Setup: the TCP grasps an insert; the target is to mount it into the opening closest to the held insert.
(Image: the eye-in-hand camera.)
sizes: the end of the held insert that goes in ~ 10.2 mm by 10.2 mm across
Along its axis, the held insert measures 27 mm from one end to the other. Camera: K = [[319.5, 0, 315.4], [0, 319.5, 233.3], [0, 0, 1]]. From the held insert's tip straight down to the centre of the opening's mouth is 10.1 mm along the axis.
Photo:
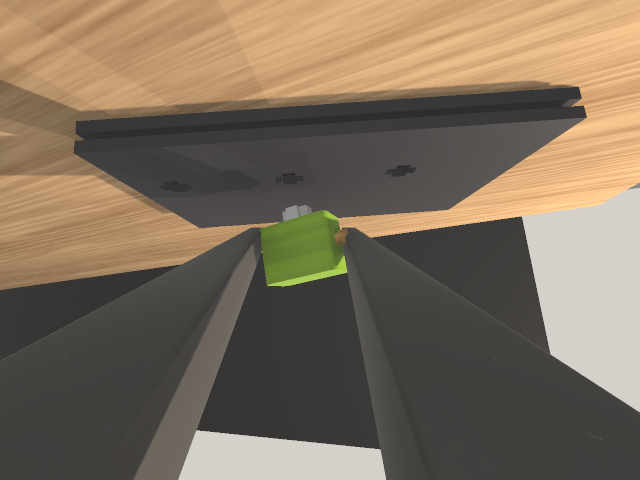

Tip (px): (296,209)
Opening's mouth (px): (288,179)
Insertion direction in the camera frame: [-0.07, -0.98, 0.20]
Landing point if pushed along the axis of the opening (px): (295,184)
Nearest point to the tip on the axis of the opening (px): (290,205)
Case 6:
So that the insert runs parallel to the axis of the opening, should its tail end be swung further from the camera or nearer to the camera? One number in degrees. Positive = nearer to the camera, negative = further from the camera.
-3
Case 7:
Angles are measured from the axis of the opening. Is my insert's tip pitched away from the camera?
Yes.
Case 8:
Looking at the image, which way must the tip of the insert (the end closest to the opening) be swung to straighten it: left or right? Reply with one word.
right
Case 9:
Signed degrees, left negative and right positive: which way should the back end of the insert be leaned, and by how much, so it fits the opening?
-6°
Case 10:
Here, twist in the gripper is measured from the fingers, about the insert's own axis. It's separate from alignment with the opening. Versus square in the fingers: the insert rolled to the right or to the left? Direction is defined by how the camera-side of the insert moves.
Left
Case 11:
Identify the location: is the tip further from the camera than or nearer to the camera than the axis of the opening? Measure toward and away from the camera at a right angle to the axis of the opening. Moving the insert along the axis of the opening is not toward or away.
Further
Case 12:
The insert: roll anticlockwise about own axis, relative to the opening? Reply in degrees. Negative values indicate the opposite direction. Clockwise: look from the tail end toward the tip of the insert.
23
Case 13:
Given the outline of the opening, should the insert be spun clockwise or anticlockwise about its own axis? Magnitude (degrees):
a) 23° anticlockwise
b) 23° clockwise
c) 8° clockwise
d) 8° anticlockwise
b
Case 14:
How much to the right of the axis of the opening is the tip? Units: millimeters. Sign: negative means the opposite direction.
2.2
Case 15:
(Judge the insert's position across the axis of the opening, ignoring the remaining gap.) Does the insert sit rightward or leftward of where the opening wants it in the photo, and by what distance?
Rightward, 2.2 mm
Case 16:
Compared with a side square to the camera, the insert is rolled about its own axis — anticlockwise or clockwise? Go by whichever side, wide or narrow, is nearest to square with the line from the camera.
Anticlockwise
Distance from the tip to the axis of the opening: 6.6 mm
